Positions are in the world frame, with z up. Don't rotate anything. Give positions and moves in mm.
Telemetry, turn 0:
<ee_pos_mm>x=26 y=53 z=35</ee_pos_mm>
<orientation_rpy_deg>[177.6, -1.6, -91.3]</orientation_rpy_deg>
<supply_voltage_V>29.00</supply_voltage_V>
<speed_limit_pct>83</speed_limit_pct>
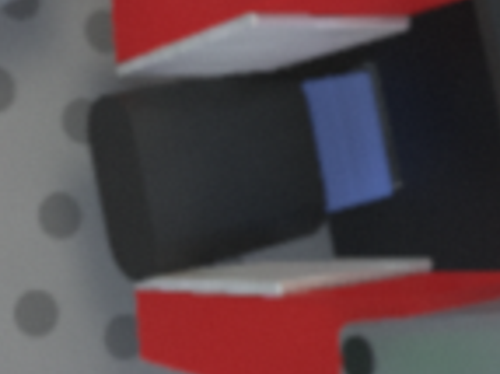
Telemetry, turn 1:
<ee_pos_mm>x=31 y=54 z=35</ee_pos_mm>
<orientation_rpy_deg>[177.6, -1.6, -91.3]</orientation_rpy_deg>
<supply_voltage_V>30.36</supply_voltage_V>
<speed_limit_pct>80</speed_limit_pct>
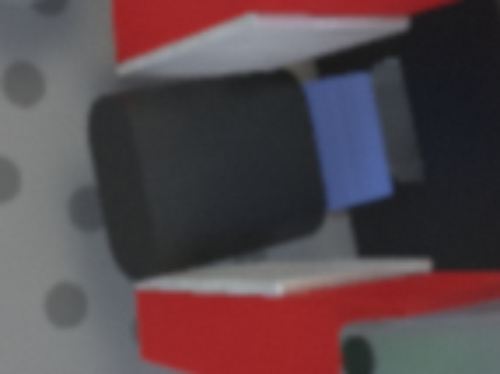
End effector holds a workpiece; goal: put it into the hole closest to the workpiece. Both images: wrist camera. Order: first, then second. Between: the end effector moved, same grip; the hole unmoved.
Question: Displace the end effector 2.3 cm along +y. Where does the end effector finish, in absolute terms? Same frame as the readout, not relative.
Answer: x=31 y=77 z=35

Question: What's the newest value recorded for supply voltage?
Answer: 30.36 V

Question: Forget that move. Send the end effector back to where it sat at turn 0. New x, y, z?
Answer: x=26 y=53 z=35
